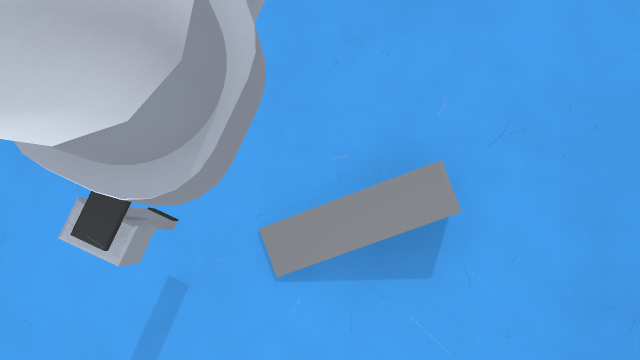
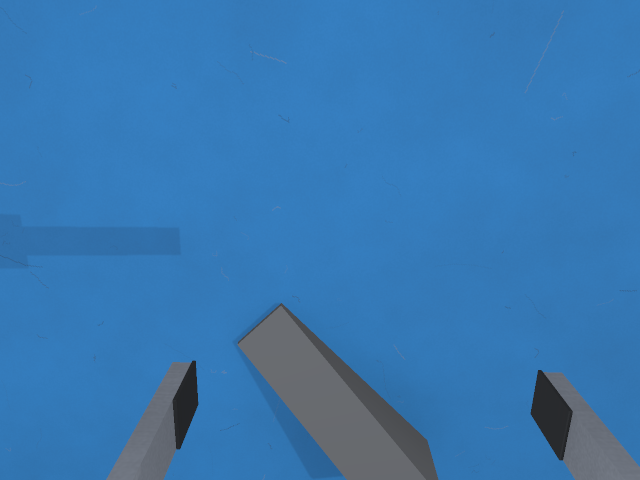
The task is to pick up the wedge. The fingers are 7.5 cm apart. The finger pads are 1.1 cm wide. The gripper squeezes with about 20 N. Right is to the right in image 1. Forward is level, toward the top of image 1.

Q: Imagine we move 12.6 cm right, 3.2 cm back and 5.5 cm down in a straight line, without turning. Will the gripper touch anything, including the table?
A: No
